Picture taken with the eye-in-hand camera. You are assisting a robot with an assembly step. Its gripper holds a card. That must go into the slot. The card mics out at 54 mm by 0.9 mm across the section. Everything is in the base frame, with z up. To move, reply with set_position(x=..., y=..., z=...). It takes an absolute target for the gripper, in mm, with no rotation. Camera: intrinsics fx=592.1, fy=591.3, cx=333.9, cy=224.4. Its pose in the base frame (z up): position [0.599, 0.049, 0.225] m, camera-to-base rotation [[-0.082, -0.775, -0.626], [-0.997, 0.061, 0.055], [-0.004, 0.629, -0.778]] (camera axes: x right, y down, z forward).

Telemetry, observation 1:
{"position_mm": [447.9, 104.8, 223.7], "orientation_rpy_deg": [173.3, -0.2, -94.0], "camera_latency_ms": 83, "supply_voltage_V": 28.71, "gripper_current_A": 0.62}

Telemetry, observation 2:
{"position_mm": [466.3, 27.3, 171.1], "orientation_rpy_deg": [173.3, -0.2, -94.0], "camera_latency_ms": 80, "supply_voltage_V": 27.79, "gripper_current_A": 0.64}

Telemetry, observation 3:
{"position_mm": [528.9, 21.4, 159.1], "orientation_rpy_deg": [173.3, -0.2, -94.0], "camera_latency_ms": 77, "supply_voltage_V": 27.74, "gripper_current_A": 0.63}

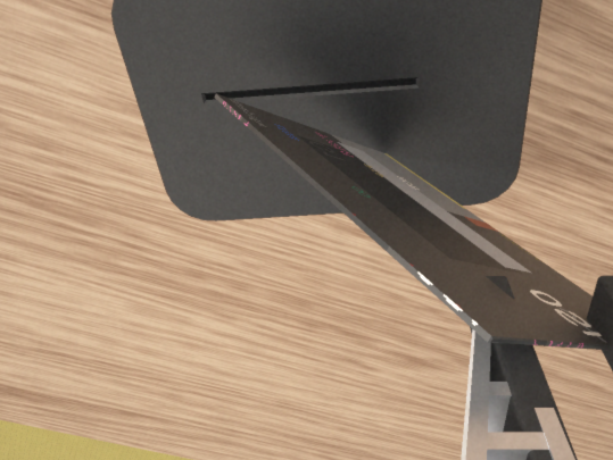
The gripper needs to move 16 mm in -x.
set_position(x=512.9, y=21.4, z=159.1)
